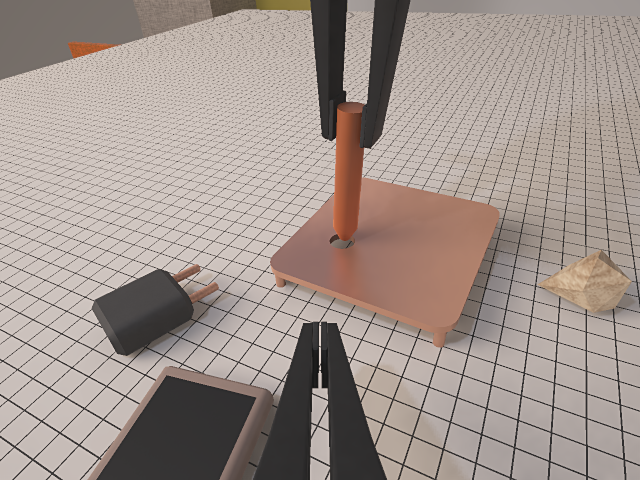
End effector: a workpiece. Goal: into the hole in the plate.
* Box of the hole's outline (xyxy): [329, 233, 355, 248]
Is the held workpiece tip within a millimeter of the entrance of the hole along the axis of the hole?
Yes
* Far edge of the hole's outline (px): (342, 233)
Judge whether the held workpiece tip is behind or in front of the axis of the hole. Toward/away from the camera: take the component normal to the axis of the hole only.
Behind
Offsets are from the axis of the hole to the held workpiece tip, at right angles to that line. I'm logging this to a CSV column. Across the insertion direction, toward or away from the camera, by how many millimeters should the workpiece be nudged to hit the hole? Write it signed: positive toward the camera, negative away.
2
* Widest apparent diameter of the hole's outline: 25 px
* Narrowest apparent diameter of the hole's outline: 15 px
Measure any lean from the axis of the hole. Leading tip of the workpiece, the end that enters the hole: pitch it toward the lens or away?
Toward the lens
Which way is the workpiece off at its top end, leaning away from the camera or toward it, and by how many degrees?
Toward the camera, 1.8°
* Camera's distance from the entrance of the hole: 21.5 cm
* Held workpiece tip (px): (344, 237)
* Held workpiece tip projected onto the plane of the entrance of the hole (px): (344, 238)
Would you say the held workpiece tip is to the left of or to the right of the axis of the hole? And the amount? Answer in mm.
1 mm right
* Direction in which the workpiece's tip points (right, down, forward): [-0.01, 0.78, 0.63]
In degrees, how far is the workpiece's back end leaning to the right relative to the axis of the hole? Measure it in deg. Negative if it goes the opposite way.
3.7
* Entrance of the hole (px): (342, 240)
